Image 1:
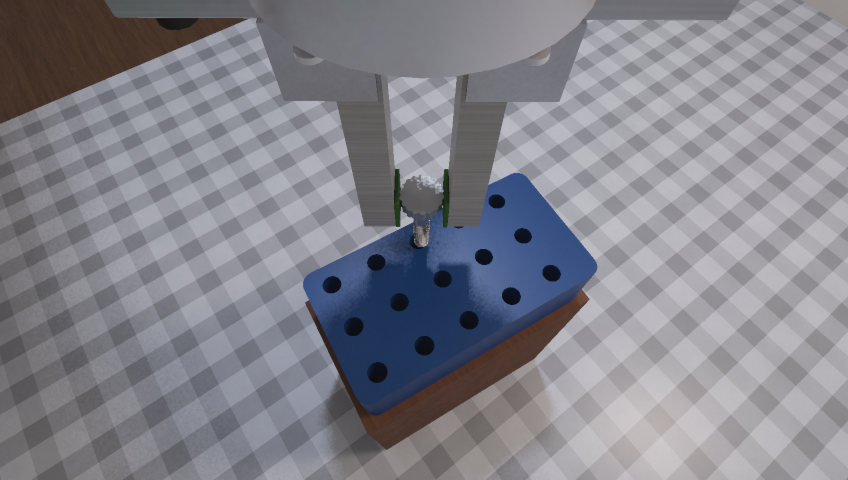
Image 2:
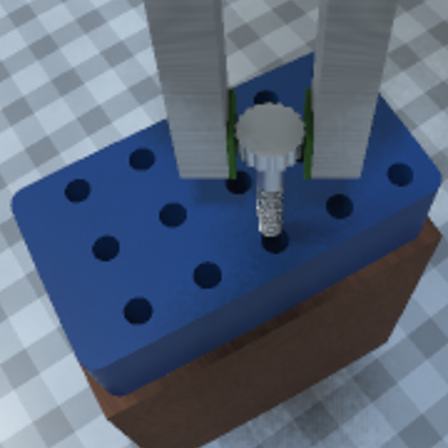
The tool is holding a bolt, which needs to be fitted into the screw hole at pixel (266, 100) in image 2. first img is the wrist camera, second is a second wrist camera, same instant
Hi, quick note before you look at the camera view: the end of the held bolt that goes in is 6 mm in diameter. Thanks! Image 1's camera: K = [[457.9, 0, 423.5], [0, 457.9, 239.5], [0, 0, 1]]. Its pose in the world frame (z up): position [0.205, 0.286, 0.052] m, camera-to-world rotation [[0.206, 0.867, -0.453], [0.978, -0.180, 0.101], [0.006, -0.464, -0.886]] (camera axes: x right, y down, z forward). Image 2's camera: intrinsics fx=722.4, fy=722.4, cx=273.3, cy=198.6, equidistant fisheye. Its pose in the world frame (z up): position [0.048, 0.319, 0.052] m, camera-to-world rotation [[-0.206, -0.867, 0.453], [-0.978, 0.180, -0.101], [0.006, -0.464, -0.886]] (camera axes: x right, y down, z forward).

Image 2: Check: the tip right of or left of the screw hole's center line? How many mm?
right, 1.0 mm
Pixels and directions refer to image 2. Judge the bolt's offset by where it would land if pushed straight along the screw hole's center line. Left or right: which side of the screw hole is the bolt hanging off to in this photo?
right
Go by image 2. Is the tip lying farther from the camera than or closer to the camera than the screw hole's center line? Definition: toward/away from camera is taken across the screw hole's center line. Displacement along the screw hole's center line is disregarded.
closer
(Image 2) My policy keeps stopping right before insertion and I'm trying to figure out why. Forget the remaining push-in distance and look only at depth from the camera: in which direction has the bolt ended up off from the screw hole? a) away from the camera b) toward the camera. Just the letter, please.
b
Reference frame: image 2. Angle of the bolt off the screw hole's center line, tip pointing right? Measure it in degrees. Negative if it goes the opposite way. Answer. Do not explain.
0
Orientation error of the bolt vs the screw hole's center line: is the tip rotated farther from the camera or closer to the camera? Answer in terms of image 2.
closer
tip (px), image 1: (421, 240)
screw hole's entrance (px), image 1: (424, 345)
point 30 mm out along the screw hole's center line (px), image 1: (425, 319)
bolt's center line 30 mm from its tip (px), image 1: (421, 206)
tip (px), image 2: (270, 226)
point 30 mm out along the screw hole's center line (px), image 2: (265, 29)
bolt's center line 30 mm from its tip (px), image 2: (270, 154)
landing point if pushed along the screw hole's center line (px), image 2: (270, 233)
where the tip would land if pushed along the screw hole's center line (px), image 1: (421, 245)
